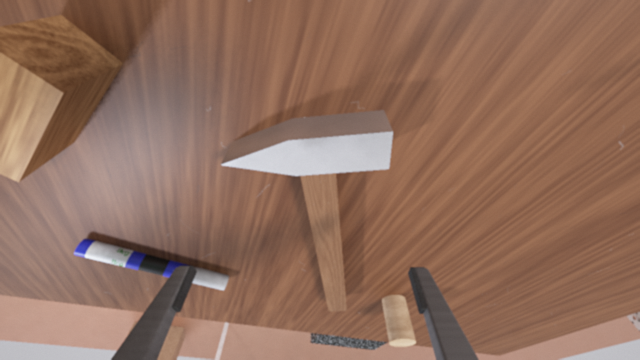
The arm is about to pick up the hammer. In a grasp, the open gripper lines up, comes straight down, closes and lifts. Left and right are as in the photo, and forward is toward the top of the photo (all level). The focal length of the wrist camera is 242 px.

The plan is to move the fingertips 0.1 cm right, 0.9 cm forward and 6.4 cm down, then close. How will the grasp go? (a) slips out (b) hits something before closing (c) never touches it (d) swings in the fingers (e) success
e

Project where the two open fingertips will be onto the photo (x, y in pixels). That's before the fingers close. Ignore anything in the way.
(230, 170) and (388, 170)

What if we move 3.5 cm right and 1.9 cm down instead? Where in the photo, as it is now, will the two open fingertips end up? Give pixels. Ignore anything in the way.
(274, 235) and (465, 236)

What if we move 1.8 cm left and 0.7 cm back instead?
(164, 275) and (369, 276)

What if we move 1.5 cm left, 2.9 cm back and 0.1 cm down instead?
(186, 292) and (368, 294)
